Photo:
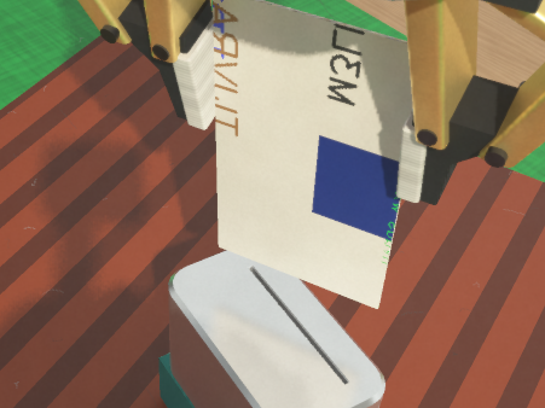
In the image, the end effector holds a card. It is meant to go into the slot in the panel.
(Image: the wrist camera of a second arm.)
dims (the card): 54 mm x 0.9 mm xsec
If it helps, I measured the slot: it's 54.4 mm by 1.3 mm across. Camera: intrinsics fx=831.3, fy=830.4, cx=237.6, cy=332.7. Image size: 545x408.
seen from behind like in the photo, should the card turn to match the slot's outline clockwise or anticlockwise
clockwise

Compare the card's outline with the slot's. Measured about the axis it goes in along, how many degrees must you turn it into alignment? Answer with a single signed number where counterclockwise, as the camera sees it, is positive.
-29.8 degrees

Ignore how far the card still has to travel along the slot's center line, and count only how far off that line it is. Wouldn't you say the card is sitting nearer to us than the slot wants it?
No

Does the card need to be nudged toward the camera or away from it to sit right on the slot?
Toward it
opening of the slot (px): [296, 321]
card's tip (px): [296, 276]
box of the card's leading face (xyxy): [222, 247, 374, 308]
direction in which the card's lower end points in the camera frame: [0.00, 0.63, 0.78]
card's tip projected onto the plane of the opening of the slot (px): [291, 309]
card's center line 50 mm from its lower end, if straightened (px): [316, 145]
